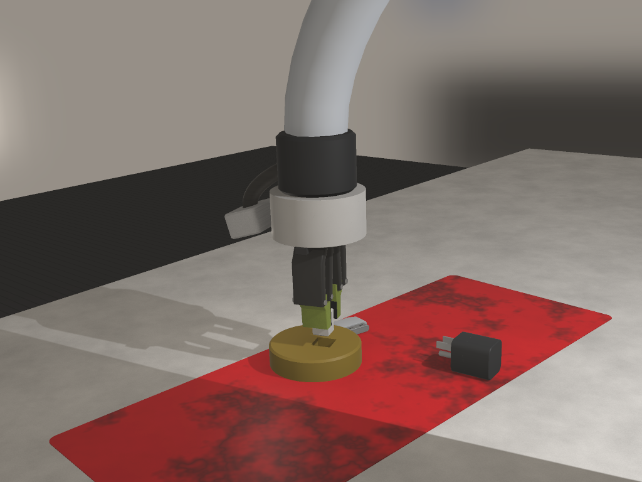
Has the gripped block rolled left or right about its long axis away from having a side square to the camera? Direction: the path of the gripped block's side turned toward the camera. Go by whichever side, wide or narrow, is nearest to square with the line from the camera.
left
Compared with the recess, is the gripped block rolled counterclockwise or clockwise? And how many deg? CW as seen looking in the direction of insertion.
Can't tell exactly from this view: somewhere between 8° clockwise and 20° counterclockwise. A closer look or another angle would help.
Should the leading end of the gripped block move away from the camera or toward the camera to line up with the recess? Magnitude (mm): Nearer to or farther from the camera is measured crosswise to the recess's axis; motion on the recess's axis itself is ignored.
Can't tell exactly from this view: probably between 5 mm toward and 5 mm away. I'd look again from closer, or from another side.
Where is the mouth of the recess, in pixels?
(323, 342)
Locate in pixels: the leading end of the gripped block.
(323, 332)
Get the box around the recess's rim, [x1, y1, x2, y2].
[310, 337, 336, 347]
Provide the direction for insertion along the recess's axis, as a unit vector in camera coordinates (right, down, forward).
[0.03, 0.96, 0.28]
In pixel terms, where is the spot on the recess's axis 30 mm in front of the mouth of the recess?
(322, 311)
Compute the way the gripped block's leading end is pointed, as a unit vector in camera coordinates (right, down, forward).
[0.03, 0.96, 0.28]
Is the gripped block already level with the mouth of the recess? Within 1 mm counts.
no
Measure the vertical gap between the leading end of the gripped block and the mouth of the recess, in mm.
9 mm
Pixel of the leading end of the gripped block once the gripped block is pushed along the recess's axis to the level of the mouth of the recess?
(323, 342)
